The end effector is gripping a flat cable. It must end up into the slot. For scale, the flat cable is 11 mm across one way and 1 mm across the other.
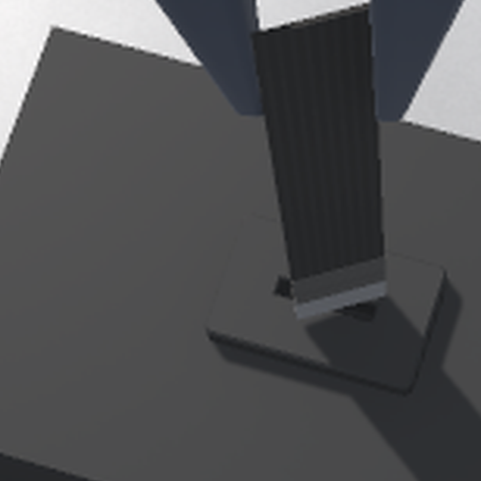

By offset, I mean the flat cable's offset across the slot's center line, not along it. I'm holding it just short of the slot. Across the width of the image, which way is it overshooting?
To the right.
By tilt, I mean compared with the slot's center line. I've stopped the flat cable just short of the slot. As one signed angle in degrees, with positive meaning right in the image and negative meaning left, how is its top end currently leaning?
3°
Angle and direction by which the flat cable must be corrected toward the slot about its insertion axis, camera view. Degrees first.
34° clockwise
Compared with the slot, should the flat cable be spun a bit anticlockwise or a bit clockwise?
clockwise
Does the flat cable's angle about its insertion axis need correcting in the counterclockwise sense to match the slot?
No.
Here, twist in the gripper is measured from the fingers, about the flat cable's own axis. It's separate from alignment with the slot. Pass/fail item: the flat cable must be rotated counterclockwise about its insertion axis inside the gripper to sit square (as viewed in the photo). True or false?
False
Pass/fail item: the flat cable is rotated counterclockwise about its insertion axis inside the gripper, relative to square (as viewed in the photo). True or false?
True
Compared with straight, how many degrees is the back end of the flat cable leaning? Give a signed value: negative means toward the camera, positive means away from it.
+2°
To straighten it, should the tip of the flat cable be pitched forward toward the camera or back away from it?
The tip should be pitched back away from the camera.
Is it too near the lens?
Yes
